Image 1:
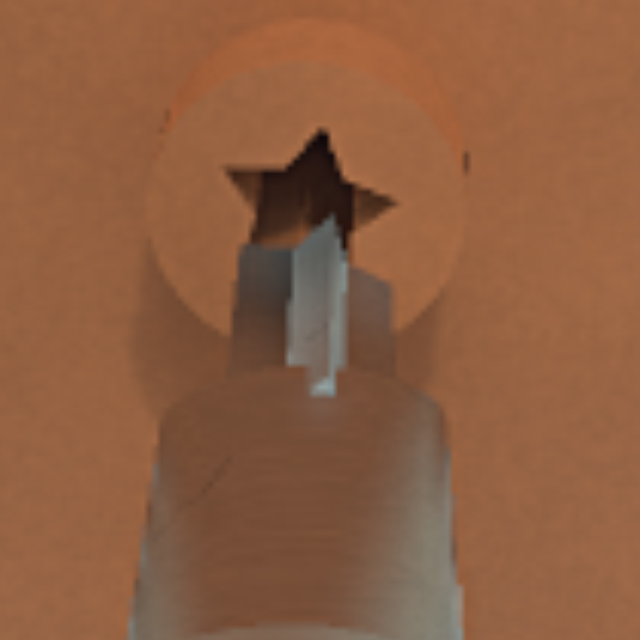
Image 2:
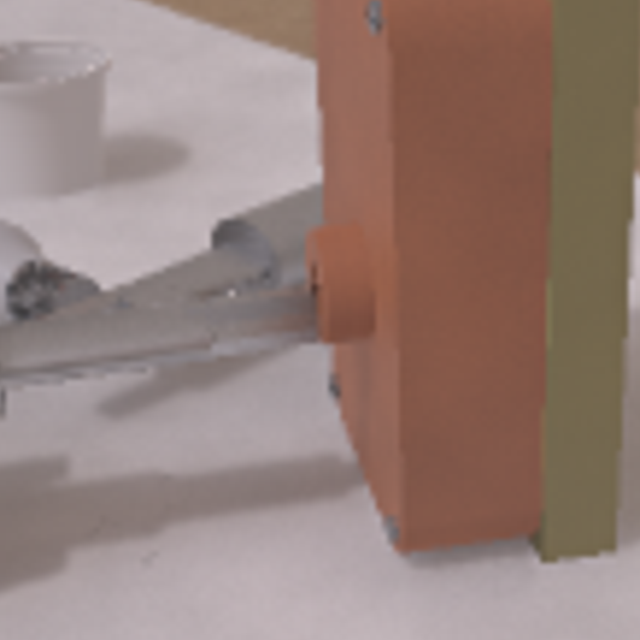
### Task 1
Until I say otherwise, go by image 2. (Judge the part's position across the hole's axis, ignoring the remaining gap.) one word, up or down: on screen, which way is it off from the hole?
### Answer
down

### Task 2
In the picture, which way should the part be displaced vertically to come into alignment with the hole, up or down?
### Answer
Up

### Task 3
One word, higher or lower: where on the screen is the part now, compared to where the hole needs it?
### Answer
lower

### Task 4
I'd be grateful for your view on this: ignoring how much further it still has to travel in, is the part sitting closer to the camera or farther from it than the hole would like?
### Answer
farther

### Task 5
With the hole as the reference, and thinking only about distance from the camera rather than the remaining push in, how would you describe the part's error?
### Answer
Further from the camera than the target

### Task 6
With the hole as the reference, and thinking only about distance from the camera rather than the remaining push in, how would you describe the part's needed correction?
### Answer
Closer to the camera
